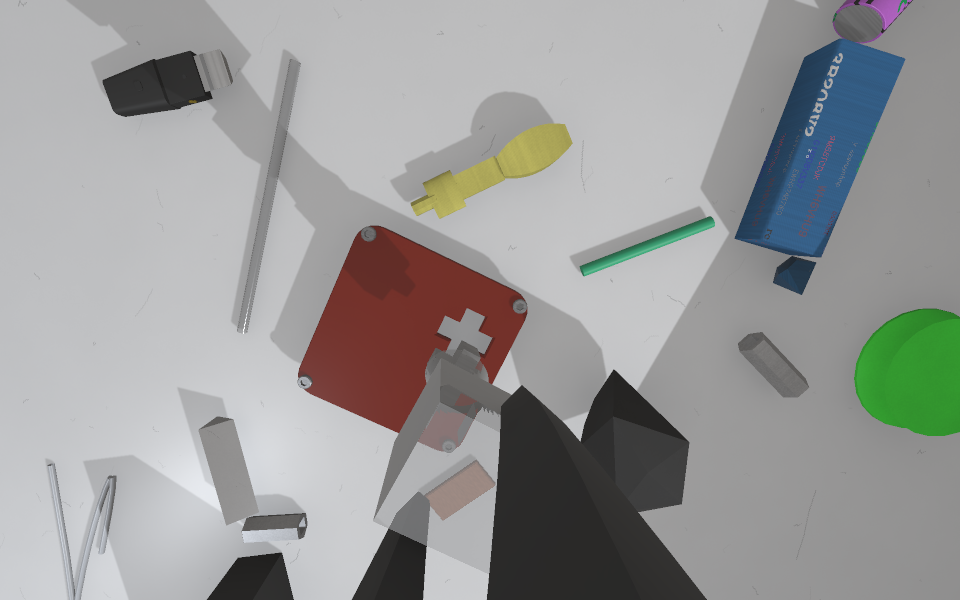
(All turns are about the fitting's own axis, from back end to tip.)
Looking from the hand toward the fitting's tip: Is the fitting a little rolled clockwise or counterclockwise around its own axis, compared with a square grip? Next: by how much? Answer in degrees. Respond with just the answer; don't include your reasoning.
12.8 degrees counterclockwise
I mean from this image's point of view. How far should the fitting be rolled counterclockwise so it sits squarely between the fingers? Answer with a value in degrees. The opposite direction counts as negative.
-12.8
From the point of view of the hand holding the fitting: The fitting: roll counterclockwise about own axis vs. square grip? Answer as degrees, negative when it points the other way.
+12.8
